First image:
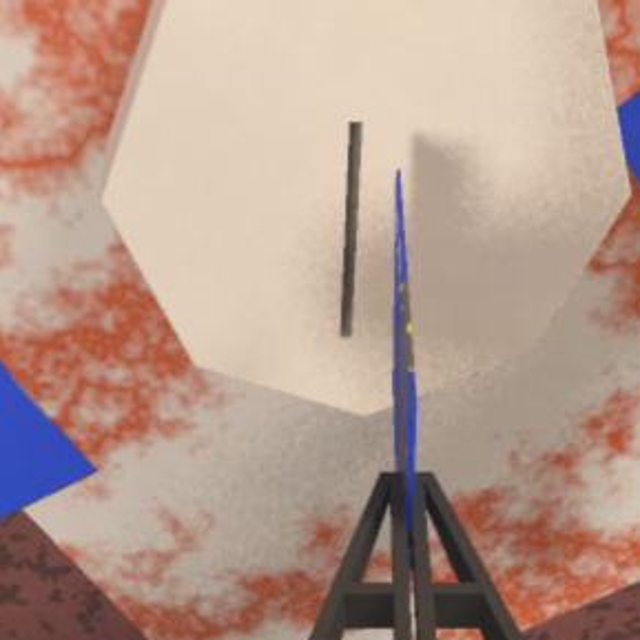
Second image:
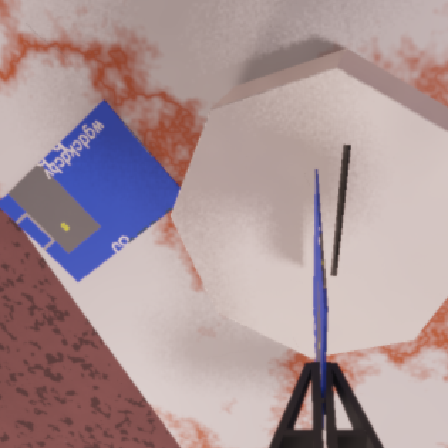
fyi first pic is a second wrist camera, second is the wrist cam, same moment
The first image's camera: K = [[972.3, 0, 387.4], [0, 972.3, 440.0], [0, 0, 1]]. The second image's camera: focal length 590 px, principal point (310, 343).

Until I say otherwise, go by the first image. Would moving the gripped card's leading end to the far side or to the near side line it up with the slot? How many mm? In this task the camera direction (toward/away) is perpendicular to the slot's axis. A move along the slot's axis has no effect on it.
2 mm to the near side
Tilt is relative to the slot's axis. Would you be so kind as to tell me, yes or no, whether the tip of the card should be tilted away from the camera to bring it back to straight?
No
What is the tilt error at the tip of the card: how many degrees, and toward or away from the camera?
4° away from the camera
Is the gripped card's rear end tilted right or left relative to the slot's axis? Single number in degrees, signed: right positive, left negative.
-9
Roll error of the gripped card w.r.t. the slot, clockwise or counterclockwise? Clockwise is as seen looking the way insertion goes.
counterclockwise
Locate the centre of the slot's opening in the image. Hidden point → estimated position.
(350, 237)
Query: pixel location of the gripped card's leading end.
(395, 285)
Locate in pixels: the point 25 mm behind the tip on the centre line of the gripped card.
(398, 343)
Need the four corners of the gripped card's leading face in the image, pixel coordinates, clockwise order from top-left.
(395, 175), (400, 175), (396, 381), (392, 381)
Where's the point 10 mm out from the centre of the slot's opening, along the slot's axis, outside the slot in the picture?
(356, 256)
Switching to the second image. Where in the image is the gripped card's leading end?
(315, 240)
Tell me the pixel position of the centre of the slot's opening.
(340, 215)
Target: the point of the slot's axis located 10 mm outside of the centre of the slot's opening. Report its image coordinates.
(337, 225)
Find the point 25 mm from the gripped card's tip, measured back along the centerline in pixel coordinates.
(316, 275)
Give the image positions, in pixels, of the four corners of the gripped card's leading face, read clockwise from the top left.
(315, 172), (317, 172), (315, 299), (312, 299)
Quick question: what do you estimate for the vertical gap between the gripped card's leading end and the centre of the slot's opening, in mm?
25
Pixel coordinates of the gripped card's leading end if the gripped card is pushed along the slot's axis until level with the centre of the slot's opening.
(323, 213)
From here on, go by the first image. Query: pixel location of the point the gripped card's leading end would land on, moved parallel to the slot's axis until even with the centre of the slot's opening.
(376, 237)
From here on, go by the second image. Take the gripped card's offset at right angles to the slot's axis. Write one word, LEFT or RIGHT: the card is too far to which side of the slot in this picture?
LEFT
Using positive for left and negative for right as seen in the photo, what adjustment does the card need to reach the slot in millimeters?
-6 mm
